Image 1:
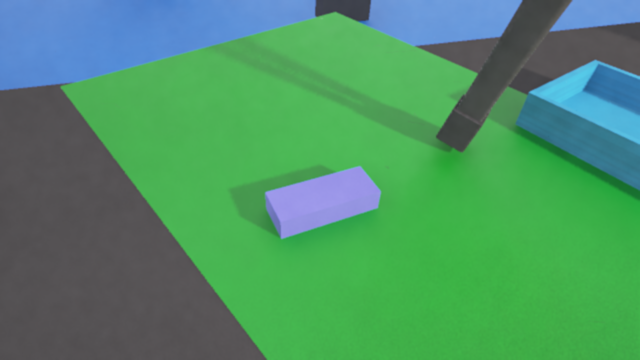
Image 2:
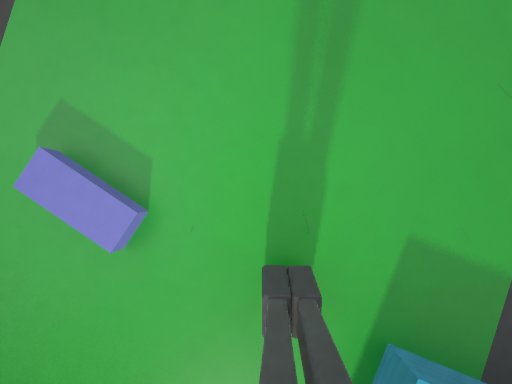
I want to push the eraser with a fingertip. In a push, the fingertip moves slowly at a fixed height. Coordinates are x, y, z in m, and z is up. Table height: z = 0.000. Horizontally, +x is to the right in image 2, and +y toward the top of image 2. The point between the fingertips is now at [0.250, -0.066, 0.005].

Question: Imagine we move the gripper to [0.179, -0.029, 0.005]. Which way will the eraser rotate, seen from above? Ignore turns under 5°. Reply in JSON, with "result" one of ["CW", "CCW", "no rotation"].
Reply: {"result": "CCW"}

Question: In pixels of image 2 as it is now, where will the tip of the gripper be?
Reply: [124, 197]
